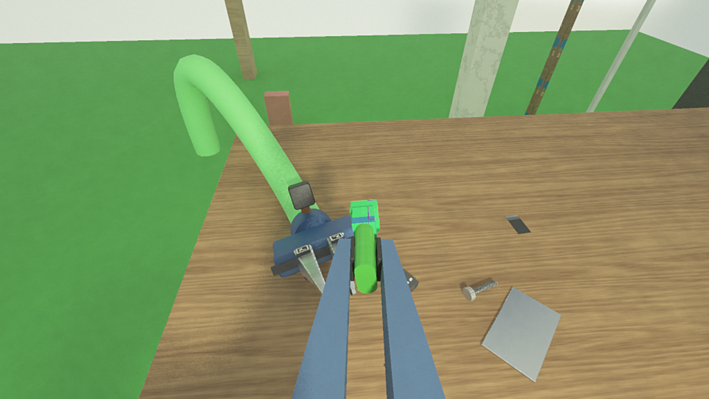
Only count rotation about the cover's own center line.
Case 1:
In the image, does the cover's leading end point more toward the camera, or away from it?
Away

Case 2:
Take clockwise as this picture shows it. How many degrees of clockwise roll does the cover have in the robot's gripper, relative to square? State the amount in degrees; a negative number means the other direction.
-7.6

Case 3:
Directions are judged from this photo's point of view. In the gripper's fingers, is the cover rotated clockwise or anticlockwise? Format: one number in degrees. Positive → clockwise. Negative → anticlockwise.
-7.6
